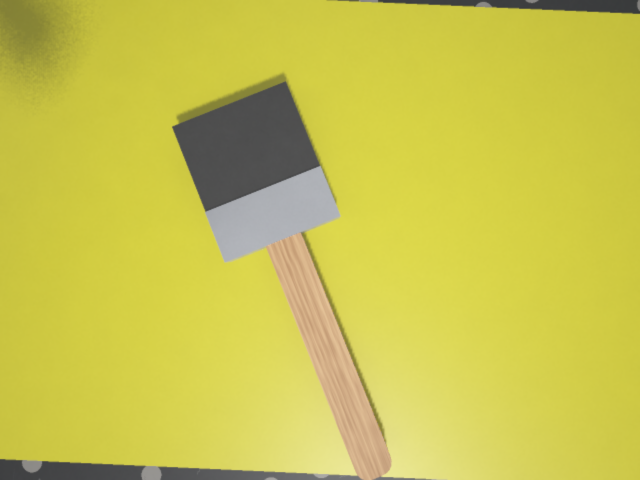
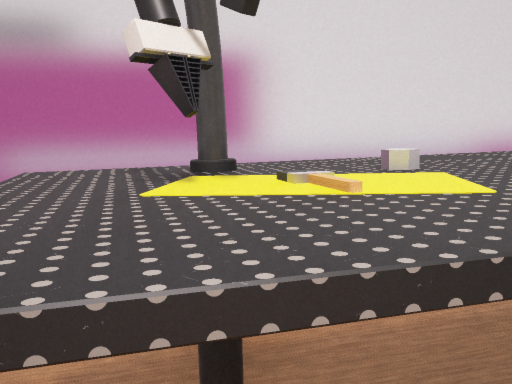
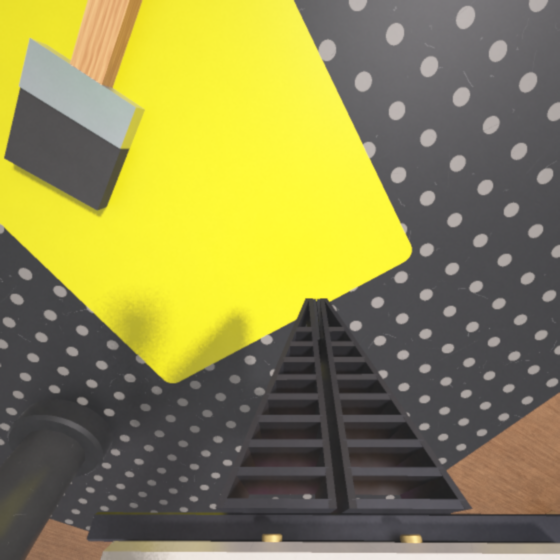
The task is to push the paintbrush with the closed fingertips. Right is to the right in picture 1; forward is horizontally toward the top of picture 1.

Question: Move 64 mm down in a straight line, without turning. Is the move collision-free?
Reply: Yes.
